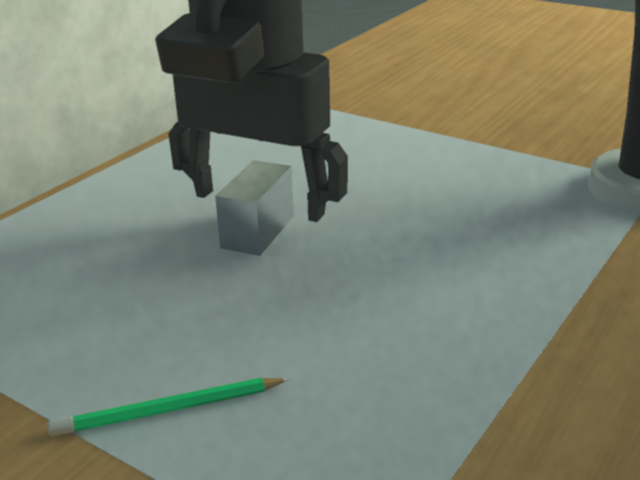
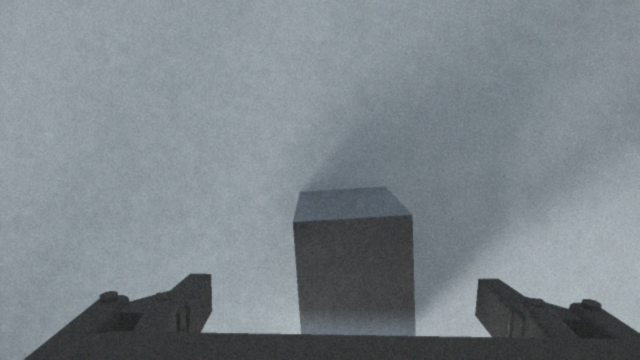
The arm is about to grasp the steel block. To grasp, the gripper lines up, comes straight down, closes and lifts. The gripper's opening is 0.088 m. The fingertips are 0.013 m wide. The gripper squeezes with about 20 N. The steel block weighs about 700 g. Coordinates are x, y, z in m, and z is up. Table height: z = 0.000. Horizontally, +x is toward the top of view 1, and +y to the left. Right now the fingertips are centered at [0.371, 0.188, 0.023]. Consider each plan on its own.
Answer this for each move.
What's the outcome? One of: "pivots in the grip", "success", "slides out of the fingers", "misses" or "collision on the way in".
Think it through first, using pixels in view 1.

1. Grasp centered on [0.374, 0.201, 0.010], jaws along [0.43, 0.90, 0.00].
Open fingertips: [194, 208] and [294, 230]
Their height above the table: 0.010 m
Way in: clear.
The fingers overlap it by 0.034 m from their tips.
Width at the pads: 0.032 m
Once gripped, the pads press on it head-on.
Weight: about 700 g
Center of mass: [256, 206], 0.003 m horizontally from the middle of where it's gripped
The pads can hold that.
Answer: success

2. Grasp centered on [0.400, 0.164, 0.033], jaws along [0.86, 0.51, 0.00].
Open fingertips: [264, 156] and [320, 197]
Their height above the table: 0.033 m
Way in: clear.
The fingers overlap it by 0.011 m from their tips.
They meet a corner or a slope.
That's too steep for friction to hold.
Answer: slides out of the fingers

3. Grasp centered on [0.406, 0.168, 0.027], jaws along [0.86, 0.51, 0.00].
Open fingertips: [261, 159] and [315, 200]
Their height above the table: 0.027 m
Way in: clear.
The fingers overlap it by 0.016 m from their tips.
They meet a corner or a slope.
That's too steep for friction to hold.
Answer: slides out of the fingers

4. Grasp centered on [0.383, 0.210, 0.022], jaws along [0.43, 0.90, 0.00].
Open fingertips: [182, 190] and [281, 211]
Their height above the table: 0.022 m
Way in: clear.
The fingers overlap it by 0.022 m from their tips.
Width at the pads: 0.032 m
Once gripped, the pads press on it head-on.
Weight: about 700 g
Center of mass: [256, 206], 0.002 m horizontally from the middle of where it's gripped
The pads can hold that.
Answer: success

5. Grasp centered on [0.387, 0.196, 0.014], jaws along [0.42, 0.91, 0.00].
Open fingertips: [201, 197] and [301, 217]
Their height above the table: 0.014 m
Way in: clear.
The fingers overlap it by 0.030 m from their tips.
Width at the pads: 0.033 m
Once gripped, the pads press on it about 5° from head-on.
Weight: about 700 g
Center of mass: [256, 206], 0.010 m horizontally from the middle of where it's gripped
The pads can hold that.
Answer: success
